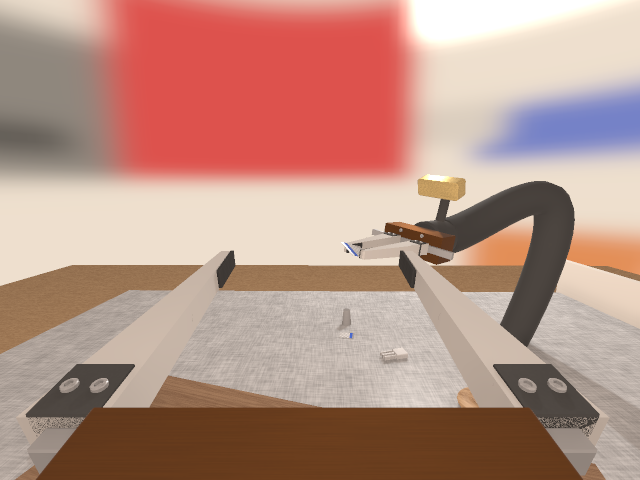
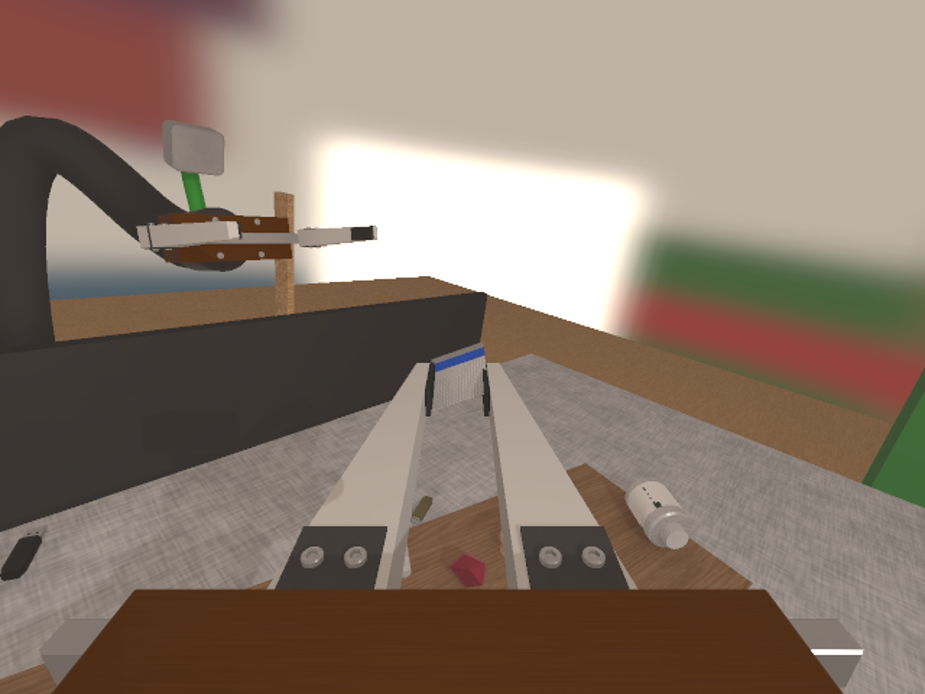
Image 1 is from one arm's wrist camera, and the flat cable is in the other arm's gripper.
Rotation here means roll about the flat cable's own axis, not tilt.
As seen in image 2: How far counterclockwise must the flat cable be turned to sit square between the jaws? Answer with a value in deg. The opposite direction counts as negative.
-23

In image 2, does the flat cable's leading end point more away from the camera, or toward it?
away

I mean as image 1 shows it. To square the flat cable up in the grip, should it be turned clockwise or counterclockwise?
counterclockwise

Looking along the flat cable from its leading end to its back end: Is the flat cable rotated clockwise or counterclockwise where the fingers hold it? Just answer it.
clockwise

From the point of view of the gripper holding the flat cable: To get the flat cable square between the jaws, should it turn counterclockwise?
no
